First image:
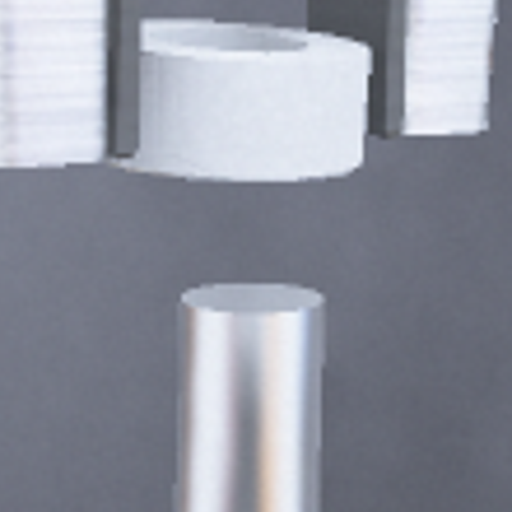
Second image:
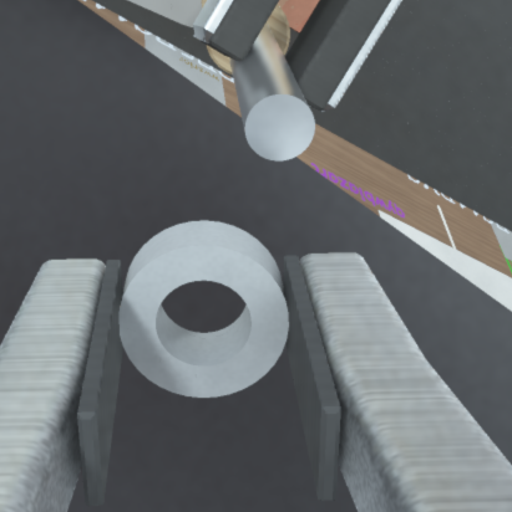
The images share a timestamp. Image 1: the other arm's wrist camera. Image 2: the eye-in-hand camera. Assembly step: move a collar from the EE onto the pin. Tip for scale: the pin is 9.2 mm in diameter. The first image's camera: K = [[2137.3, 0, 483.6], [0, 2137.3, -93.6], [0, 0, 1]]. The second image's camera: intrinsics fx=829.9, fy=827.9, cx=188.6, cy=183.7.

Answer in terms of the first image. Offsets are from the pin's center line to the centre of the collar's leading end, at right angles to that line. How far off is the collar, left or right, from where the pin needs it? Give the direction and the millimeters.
2 mm left
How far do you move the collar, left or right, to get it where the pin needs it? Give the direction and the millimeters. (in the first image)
2 mm right
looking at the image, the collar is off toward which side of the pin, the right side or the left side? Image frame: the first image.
the left side
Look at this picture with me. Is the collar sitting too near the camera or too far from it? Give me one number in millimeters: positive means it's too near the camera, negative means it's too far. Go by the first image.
-24 mm
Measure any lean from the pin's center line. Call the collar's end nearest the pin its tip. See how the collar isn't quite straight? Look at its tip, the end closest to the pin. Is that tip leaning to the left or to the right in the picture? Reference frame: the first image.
Left
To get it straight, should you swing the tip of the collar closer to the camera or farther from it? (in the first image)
closer
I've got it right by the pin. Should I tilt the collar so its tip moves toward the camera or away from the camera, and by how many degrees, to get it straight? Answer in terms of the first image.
Tip toward the camera, 2.0°
